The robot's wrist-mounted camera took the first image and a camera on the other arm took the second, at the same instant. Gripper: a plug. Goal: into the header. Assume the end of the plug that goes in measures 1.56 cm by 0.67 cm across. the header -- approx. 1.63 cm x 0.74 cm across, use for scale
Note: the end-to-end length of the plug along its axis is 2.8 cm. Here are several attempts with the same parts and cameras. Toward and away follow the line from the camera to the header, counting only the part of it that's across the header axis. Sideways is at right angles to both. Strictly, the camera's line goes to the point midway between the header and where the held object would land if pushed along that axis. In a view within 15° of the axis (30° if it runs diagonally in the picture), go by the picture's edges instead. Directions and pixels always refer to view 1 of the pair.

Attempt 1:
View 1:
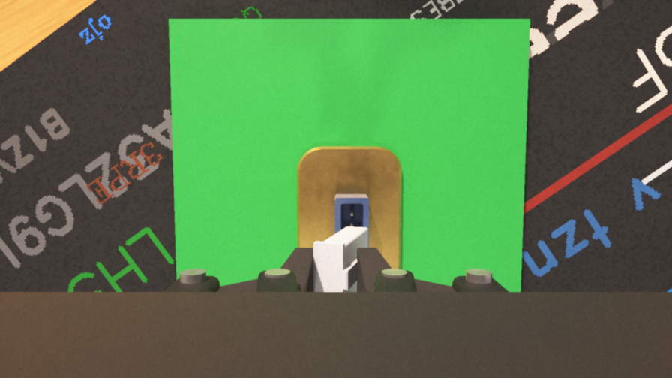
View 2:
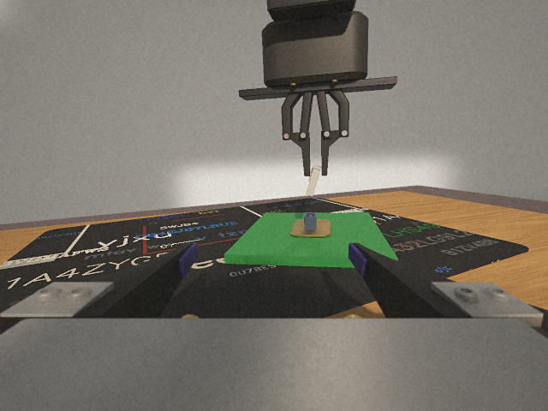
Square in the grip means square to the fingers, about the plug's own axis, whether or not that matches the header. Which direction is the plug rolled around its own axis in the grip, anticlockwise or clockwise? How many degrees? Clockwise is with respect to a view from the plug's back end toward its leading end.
0°
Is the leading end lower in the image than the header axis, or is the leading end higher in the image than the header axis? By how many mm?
Lower, 4 mm

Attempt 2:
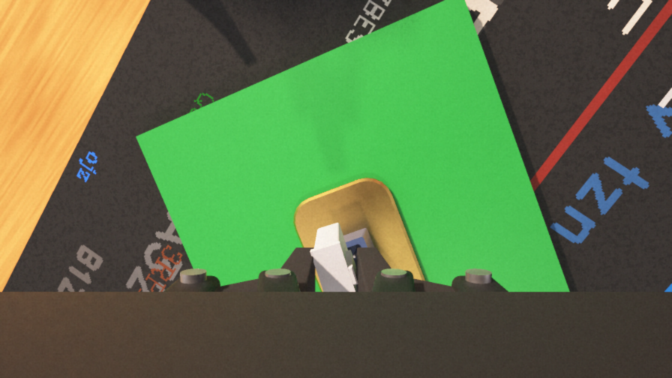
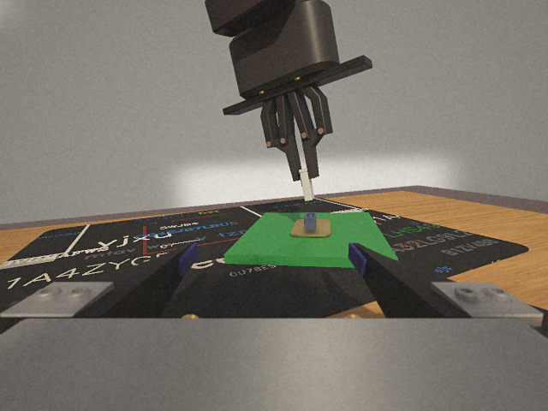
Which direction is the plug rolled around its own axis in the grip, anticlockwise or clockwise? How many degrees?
Anticlockwise, 18°
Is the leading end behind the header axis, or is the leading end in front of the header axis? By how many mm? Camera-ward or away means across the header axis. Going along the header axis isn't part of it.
In front, 9 mm

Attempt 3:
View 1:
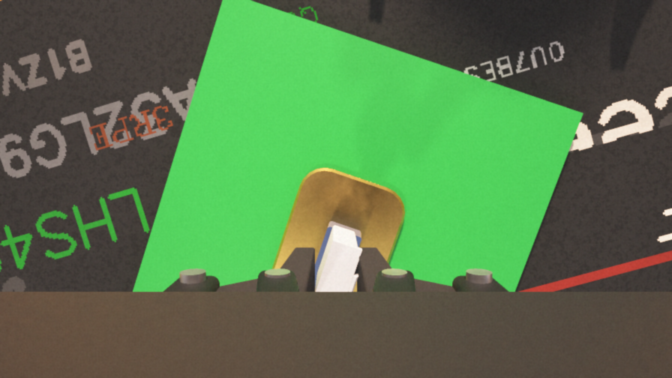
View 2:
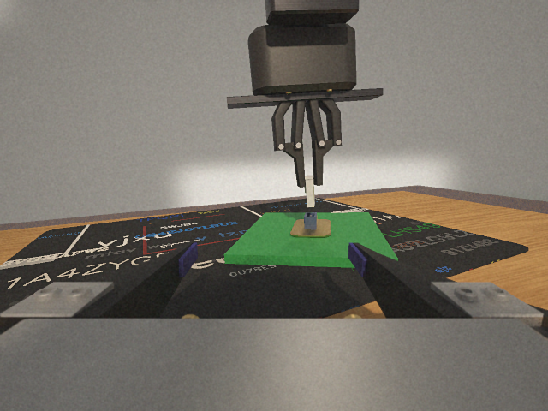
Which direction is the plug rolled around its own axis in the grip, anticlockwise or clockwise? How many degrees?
Clockwise, 18°
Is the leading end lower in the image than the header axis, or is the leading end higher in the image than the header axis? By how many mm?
Higher, 5 mm
